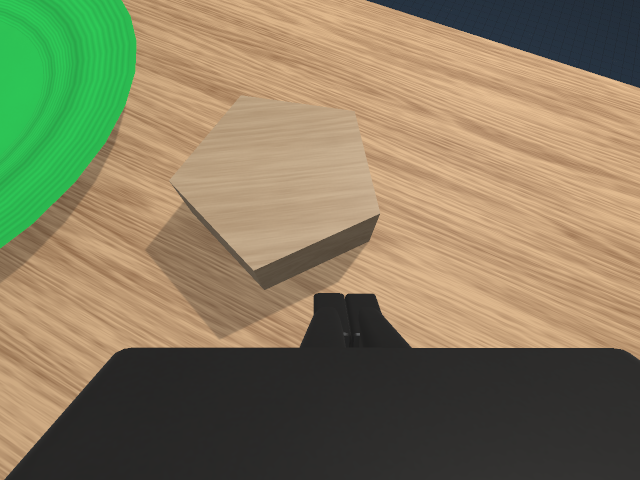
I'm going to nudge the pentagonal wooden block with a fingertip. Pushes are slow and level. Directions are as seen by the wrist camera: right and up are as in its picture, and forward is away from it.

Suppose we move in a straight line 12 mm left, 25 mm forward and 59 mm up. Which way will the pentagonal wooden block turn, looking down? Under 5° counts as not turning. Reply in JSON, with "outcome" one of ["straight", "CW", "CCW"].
{"outcome": "CCW"}

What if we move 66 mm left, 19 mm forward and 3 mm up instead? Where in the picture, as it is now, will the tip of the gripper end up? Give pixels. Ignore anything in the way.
[174, 299]

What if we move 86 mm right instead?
[596, 318]

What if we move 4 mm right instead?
[354, 318]
